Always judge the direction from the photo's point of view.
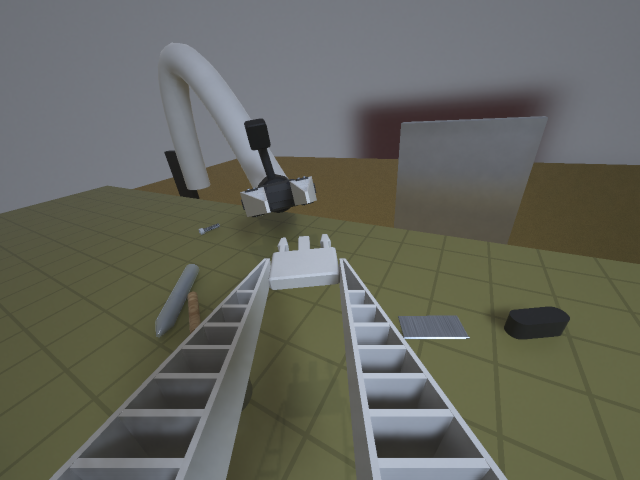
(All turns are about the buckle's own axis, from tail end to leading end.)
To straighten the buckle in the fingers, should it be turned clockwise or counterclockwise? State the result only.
Clockwise
